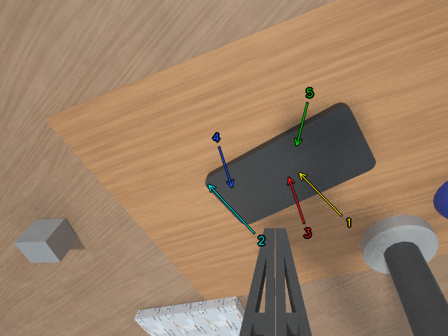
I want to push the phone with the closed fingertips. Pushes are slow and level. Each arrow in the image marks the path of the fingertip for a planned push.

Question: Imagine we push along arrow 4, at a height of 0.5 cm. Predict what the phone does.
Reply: It slides, and turns counterclockwise by about 15° (seen from above).
